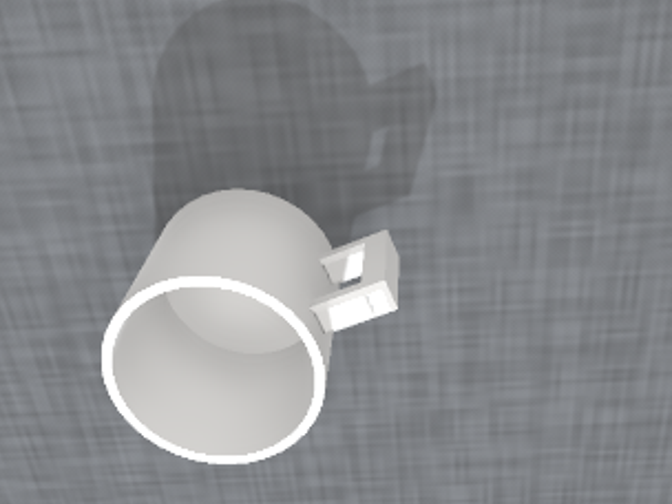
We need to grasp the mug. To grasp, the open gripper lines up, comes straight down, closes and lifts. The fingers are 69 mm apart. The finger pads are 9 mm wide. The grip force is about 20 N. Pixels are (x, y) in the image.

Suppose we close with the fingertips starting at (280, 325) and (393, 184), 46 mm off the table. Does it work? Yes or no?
Yes
